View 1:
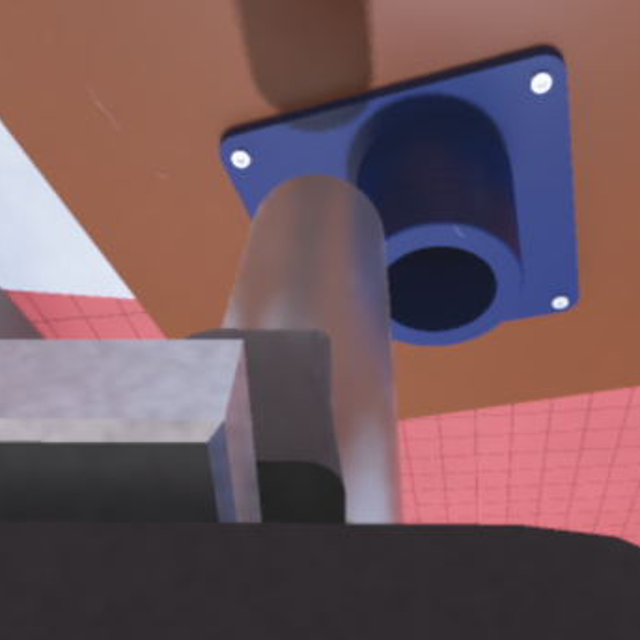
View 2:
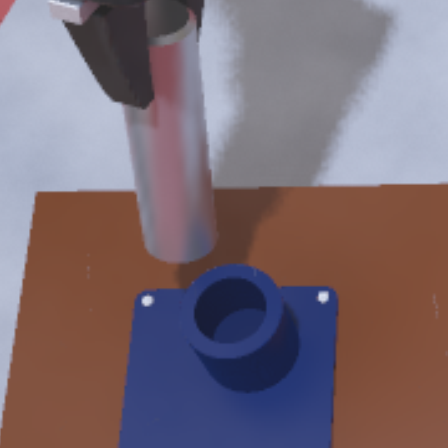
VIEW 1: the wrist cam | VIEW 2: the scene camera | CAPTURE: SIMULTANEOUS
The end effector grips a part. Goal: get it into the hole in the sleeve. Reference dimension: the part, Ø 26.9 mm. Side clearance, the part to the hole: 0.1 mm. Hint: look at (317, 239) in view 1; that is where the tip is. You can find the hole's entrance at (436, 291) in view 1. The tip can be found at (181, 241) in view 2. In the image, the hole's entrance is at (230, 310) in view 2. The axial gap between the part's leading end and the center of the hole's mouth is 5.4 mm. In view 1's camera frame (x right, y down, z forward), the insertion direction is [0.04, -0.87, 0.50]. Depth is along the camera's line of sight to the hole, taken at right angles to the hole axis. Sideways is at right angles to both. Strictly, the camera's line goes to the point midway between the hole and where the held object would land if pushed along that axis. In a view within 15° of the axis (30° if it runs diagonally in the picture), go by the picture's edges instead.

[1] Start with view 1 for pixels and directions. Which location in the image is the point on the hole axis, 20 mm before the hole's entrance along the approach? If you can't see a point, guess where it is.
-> (438, 361)
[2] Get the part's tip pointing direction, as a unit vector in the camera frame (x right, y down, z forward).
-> [0.01, -0.64, 0.77]
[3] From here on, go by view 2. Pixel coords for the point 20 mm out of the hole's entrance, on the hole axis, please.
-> (217, 287)
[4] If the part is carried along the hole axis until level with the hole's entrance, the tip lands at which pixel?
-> (185, 248)
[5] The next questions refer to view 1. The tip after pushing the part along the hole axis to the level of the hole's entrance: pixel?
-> (319, 220)
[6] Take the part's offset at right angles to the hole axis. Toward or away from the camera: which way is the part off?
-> Toward the camera
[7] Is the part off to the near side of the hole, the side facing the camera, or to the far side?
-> near
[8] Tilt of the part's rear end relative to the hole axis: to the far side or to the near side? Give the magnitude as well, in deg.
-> 21° to the near side
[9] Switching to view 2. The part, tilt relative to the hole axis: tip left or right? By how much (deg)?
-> 16° left
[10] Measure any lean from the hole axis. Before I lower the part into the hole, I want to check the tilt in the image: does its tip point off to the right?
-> No
